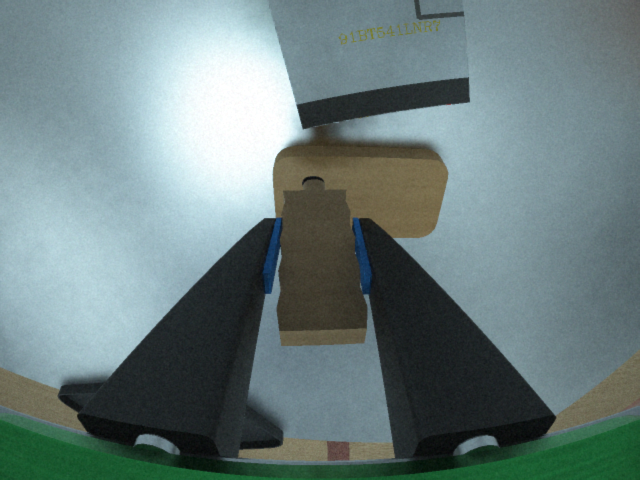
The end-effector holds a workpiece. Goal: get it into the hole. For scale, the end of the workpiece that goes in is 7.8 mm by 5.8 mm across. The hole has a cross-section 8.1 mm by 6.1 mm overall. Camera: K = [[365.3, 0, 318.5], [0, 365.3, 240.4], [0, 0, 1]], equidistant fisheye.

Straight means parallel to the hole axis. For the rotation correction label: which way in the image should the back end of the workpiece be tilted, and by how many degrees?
Left, 2.4°
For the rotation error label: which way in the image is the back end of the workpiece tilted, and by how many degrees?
Right, 2.4°
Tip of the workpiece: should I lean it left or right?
Right.
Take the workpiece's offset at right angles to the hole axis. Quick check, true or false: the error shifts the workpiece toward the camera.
True
